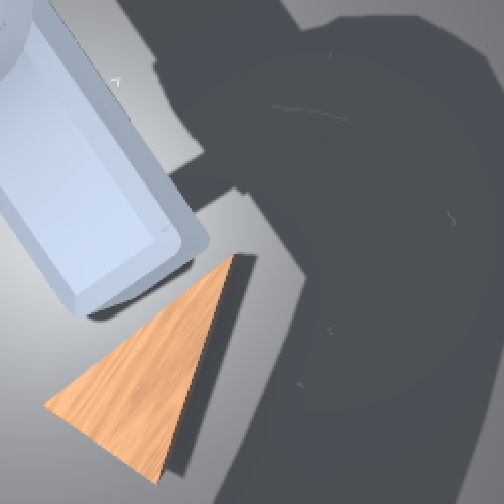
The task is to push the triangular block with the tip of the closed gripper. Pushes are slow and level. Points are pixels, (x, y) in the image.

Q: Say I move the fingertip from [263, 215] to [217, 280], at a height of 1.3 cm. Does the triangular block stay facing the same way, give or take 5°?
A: Yes.
